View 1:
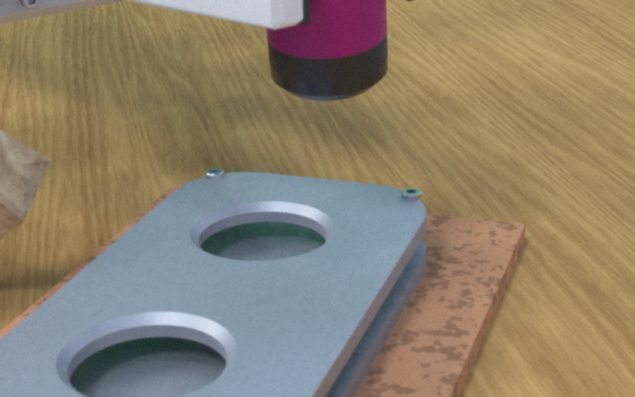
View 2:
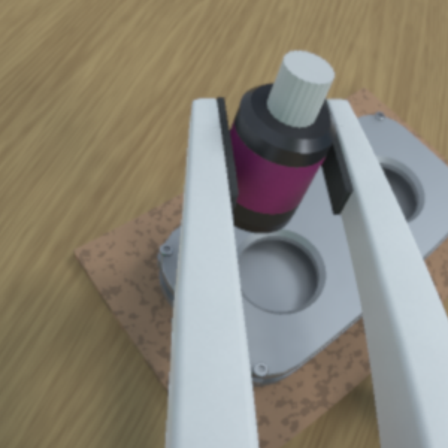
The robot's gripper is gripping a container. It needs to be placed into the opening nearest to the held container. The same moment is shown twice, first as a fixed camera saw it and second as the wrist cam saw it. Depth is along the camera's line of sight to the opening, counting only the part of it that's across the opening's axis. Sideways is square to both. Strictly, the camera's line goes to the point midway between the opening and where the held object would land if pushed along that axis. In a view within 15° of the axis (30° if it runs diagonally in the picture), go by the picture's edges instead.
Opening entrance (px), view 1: (262, 229)
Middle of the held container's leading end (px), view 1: (329, 77)
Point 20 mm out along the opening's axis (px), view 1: (258, 137)
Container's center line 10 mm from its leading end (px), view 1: (327, 31)
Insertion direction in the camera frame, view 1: [0.03, 0.92, 0.38]
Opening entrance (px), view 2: (279, 270)
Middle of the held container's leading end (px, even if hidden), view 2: (250, 203)
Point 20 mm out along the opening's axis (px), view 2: (295, 237)
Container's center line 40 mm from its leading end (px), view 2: (302, 83)
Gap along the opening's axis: 3.03 cm
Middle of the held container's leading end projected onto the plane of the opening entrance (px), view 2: (232, 256)
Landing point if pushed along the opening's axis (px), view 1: (332, 218)
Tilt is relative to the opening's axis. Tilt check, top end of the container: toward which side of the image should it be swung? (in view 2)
Left
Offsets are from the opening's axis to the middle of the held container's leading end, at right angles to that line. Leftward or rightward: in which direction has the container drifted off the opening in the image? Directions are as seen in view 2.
Leftward
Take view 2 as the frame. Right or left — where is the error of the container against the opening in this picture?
Left
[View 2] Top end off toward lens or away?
away
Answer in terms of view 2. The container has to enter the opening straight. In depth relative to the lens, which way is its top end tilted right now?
Away from the lens
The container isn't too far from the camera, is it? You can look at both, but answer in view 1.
Yes, it is.
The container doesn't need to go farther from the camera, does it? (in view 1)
No, it doesn't.
